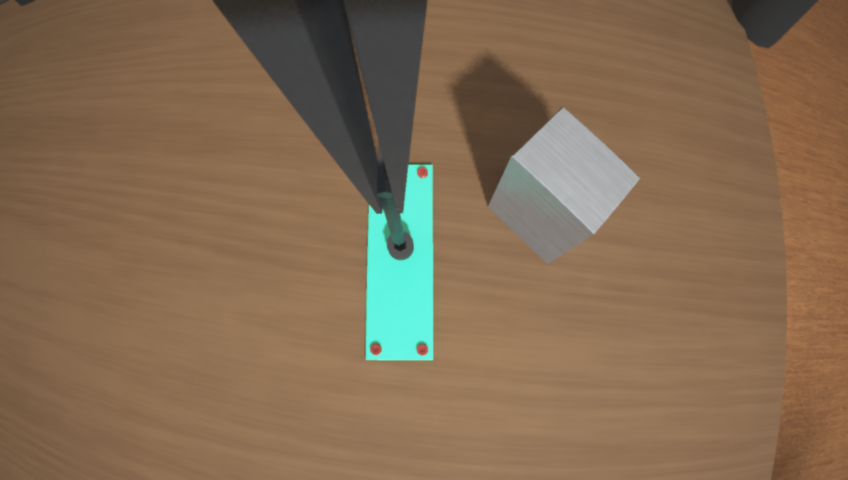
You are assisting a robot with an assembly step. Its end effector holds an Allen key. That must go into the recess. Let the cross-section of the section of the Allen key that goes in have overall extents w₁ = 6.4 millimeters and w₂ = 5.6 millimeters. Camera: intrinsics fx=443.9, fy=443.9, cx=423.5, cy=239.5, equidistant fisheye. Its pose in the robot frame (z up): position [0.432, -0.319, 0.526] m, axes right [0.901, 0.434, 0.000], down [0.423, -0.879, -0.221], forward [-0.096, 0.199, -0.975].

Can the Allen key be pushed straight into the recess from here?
Yes. It's lined up and straight, so guide it straight in.
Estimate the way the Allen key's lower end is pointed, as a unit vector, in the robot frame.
[0.00, 0.00, -1.00]
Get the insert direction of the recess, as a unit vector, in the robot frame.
[0.00, 0.00, -1.00]
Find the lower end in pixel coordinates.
(398, 239)
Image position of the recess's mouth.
(400, 244)
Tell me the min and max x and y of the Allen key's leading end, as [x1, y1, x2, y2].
[393, 233, 404, 245]
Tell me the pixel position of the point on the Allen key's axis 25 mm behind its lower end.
(395, 226)
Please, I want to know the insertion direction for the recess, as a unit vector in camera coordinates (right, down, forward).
[0.00, 0.22, 0.98]
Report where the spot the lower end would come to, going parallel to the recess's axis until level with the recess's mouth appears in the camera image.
(400, 244)
